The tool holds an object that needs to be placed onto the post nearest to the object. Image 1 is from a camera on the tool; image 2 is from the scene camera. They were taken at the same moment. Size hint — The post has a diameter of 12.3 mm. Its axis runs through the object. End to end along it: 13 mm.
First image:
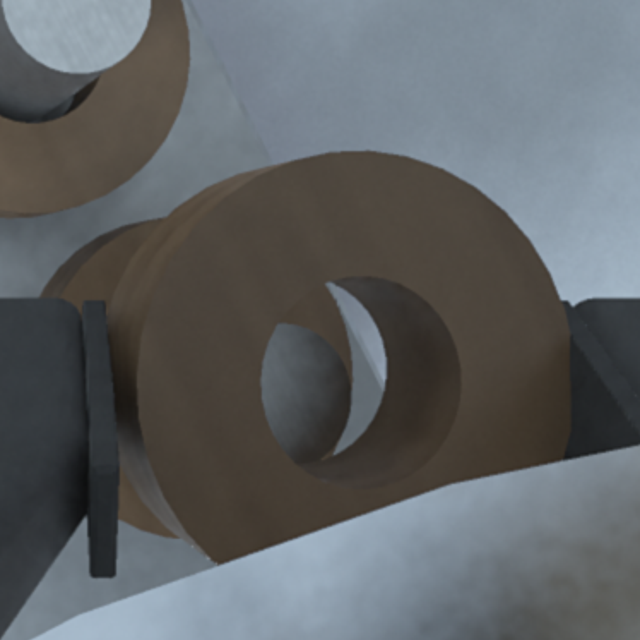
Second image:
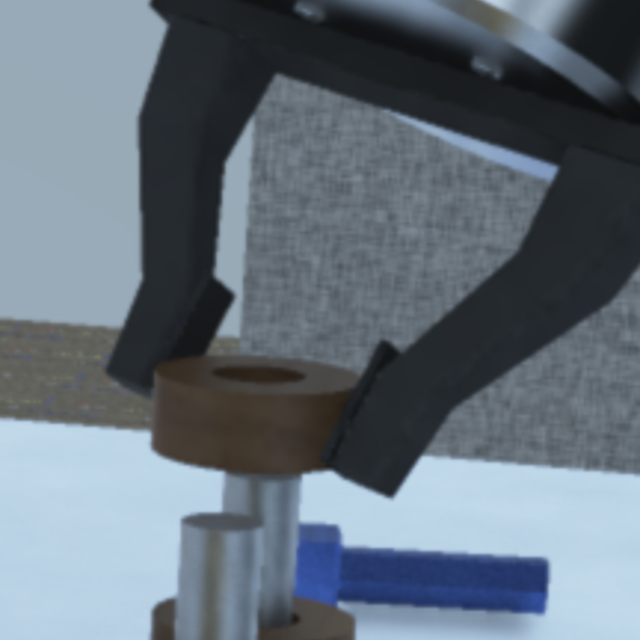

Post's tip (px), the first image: [281, 398]
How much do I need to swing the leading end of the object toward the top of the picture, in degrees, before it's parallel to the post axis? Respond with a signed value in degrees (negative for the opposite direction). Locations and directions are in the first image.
0
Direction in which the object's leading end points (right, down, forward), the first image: [-0.17, 0.03, 0.99]
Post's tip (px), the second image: [262, 472]
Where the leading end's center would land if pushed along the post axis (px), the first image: [282, 366]
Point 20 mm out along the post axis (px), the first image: [384, 425]
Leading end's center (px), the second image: [253, 452]
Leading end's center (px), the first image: [298, 369]
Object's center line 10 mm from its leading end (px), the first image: [348, 379]
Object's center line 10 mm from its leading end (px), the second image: [257, 390]
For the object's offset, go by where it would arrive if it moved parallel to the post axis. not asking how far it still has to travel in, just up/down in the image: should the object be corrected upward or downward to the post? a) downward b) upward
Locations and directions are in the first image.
a
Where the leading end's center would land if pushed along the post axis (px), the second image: [252, 474]
